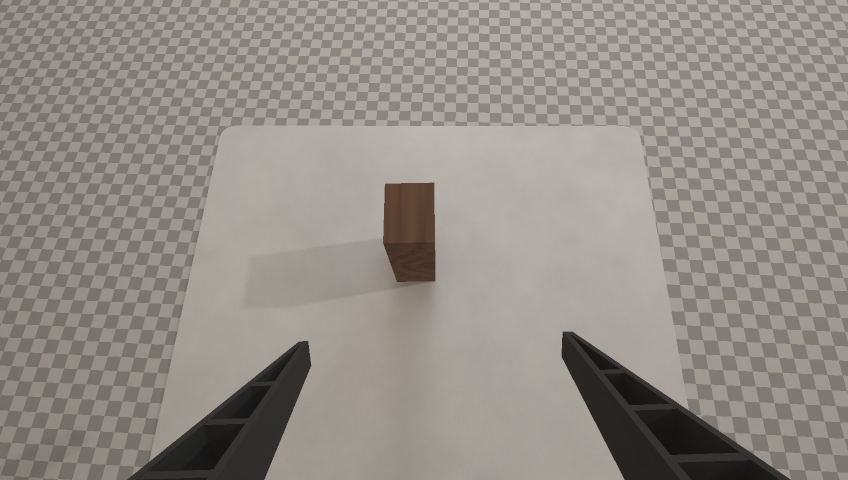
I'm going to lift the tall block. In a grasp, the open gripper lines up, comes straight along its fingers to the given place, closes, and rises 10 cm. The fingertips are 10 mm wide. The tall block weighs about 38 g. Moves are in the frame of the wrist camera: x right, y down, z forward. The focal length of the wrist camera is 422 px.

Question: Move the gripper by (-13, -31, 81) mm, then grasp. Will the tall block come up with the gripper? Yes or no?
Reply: Yes

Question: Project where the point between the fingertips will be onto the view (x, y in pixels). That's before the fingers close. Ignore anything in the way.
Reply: (407, 253)

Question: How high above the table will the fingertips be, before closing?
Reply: 51 mm

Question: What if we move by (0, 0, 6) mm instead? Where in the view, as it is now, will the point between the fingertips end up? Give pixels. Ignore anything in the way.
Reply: (434, 344)

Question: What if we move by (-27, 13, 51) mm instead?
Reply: (376, 348)
